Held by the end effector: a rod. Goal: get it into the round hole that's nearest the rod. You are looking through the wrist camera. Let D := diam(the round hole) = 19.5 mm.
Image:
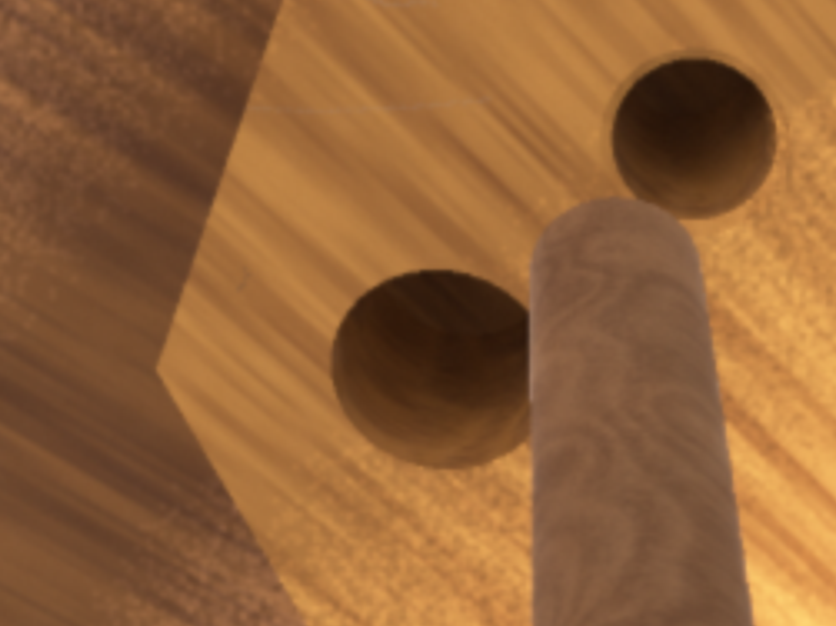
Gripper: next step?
Swing the rod's rear end 8 degrees closer to the camera, pivoting on its tip. Shift the rod 10 mm right and 6 mm closer to the camera. Then push it straight in.

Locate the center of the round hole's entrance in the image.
(695, 144)

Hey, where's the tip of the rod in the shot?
(615, 274)

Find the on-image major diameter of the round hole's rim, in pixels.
166 px

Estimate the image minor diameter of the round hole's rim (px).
162 px

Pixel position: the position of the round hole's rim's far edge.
(699, 224)

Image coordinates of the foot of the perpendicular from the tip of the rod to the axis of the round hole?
(704, 217)

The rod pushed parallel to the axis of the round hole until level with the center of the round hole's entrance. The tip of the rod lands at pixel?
(615, 197)

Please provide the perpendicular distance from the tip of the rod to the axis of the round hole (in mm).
11 mm
